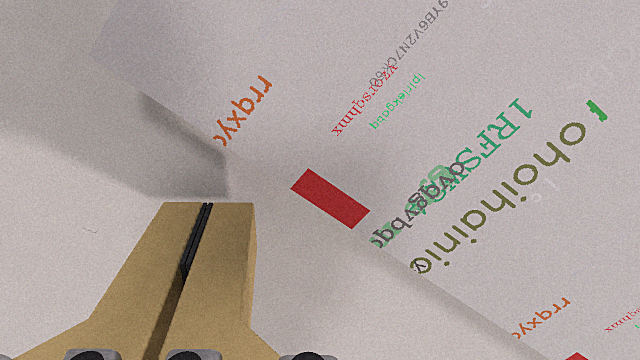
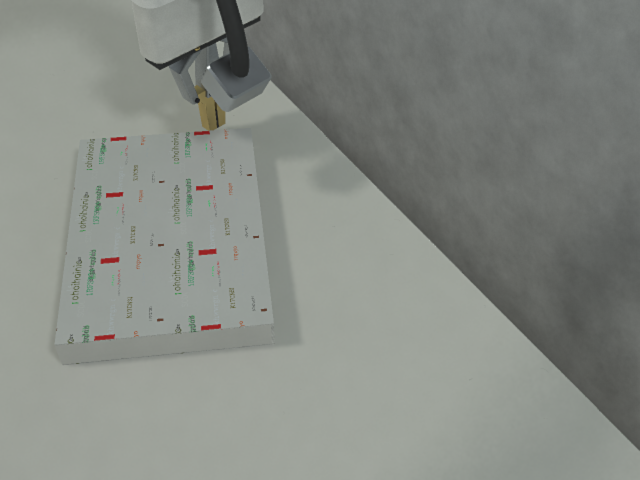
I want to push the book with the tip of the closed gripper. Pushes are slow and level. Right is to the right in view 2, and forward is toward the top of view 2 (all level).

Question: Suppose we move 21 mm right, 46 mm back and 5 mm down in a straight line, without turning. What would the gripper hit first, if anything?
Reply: The book
